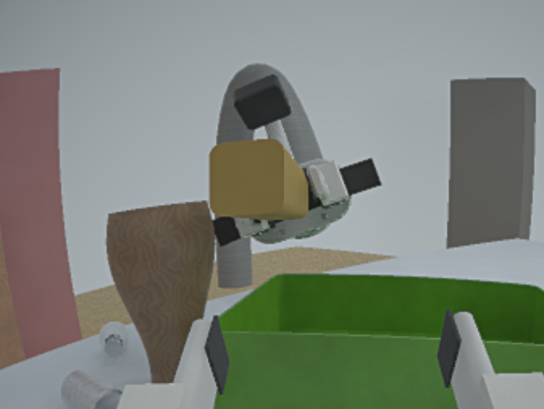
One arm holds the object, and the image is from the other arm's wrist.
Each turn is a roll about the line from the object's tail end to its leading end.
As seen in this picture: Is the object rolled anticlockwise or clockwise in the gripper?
Clockwise
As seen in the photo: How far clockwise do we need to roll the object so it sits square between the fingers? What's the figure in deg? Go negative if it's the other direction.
-20
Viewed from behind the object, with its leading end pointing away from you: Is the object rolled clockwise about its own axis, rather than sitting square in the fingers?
No
